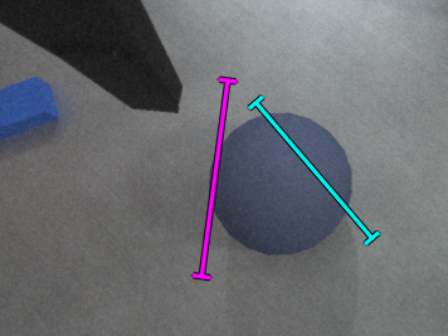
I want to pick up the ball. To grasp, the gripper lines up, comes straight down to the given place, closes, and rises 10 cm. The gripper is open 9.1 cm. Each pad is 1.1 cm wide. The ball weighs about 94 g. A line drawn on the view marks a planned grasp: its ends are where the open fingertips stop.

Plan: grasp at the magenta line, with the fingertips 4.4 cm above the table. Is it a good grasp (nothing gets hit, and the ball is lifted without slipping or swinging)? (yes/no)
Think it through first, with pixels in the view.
Open fingertips: [201, 276] and [227, 80]
Way in: clear.
The fingers overlap it by 1.2 cm from their tips.
They meet a corner or a slope.
That's too steep for friction to hold.
Answer: no
